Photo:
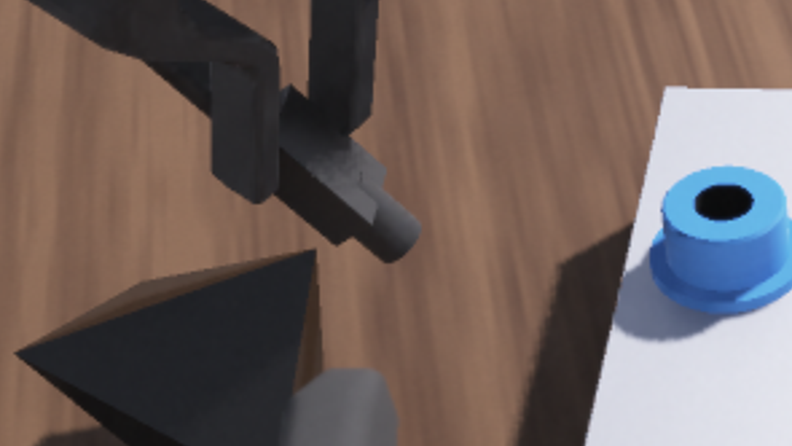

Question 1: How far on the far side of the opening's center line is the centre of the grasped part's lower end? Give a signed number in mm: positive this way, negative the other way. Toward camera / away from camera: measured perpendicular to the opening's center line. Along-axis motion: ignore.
-4
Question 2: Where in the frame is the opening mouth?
(723, 202)
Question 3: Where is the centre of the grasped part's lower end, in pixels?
(402, 242)
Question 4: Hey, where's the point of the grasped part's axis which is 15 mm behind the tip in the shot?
(301, 155)
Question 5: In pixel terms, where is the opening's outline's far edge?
(719, 184)
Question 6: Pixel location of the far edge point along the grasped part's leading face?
(402, 226)
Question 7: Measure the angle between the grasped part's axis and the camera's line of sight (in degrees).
66
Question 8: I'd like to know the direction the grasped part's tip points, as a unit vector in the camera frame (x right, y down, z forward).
[0.59, 0.56, 0.59]
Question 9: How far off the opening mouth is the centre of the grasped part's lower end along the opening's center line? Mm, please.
4 mm
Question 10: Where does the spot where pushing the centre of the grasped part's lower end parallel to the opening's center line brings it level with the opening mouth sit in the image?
(408, 269)
